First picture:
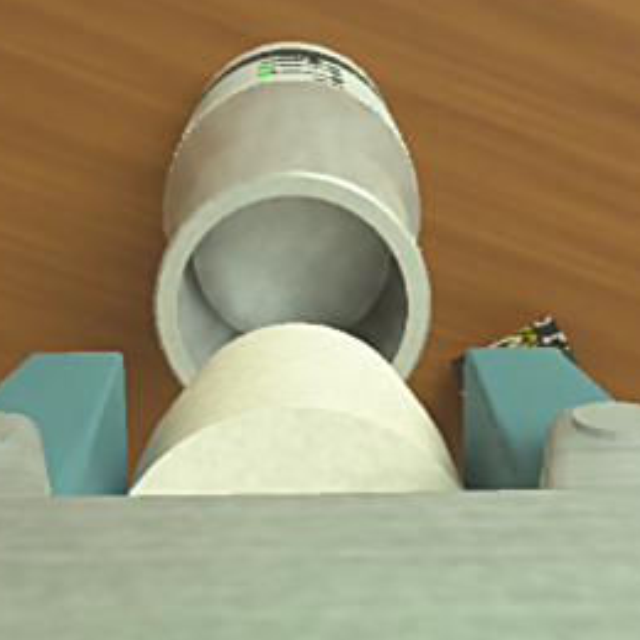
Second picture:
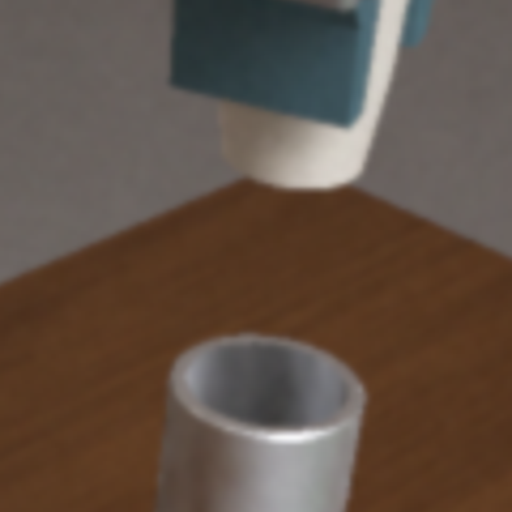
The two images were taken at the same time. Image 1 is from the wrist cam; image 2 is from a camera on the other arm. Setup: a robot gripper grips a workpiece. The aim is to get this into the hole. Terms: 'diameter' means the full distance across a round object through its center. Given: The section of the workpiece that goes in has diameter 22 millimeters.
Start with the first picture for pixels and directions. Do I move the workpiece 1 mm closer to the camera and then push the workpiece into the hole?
Yes. It's already straight, so go ahead.
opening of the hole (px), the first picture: [292, 309]
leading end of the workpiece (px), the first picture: [296, 438]
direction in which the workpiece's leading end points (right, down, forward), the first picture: [-0.02, -0.25, 0.97]
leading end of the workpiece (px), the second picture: [292, 157]
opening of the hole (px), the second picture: [267, 383]
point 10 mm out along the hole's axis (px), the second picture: [276, 320]
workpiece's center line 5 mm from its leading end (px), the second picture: [296, 120]
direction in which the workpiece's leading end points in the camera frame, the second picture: [-0.08, 0.79, 0.61]
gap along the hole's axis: 34 mm
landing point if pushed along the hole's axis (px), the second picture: [259, 382]
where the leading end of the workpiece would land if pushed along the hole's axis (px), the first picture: [294, 319]
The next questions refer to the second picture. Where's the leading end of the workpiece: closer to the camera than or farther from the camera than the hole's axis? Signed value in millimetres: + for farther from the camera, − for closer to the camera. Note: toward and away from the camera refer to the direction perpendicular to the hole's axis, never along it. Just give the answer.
0
